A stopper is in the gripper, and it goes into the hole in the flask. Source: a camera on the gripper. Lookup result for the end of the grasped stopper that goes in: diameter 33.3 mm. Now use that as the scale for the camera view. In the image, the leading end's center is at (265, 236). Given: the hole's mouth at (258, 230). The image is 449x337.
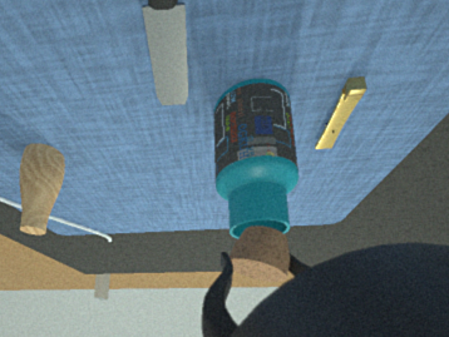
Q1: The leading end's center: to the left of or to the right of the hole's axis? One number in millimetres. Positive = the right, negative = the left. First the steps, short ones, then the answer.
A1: Leading end at (265, 236), hole at (258, 230)
Gap along the axis ≈ 5.9 mm
Pushed straight in, it lands at (264, 227)
Its miss has a component of 6.0 px to the right
Scale that way ≈ 1.66 px/mm
Offset = 6.0 / 1.66 = 3.6 mm
Final answer: 3.6
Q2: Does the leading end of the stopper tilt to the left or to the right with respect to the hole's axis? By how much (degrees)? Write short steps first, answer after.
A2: Leading end at (265, 236)
20 mm back along its center line: (257, 266)
If it were straight, that would be at (267, 267)
The difference has a component of 10.4 px to the left
At about 1.76 px/mm, that's 10.4 / 1.76 = 5.9 mm
Its tail end leans asin(5.9 / 20) = 17° that way, so its leading end points to the right
Final answer: 17 degrees right
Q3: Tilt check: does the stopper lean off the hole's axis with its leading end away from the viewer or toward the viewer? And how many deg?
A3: 5 degrees away
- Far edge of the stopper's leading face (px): (265, 244)
